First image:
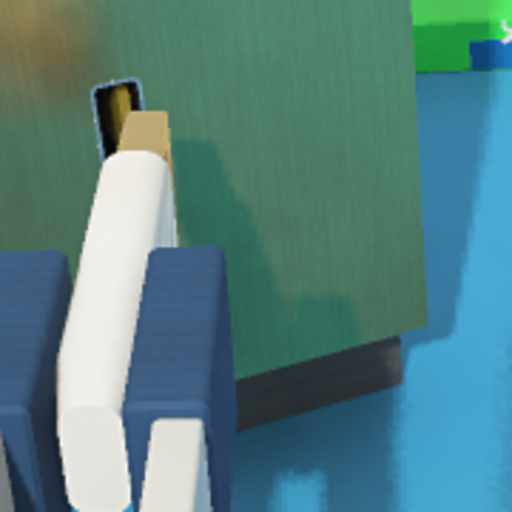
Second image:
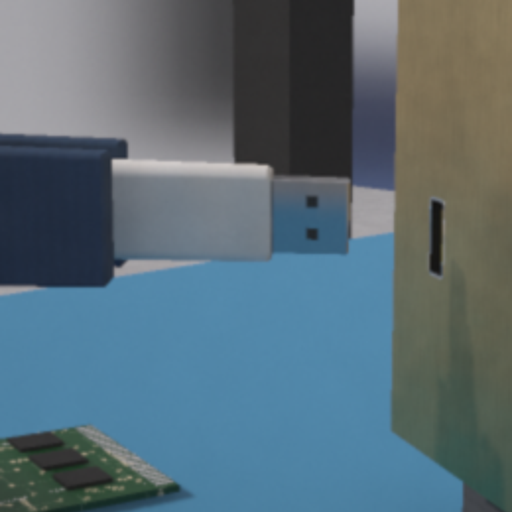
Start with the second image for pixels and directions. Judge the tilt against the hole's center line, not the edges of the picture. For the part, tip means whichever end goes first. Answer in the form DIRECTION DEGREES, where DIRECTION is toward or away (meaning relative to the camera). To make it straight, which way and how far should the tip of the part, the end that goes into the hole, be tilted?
away 20
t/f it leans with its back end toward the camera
false
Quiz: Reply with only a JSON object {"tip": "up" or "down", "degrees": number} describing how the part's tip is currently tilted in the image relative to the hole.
{"tip": "down", "degrees": 4}
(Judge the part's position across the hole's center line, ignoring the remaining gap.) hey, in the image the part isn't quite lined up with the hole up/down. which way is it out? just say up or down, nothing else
up
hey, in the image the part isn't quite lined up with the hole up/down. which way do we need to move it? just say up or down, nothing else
down
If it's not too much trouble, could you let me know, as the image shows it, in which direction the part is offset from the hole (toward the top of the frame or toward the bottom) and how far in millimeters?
Toward the top of the frame, 4.1 mm
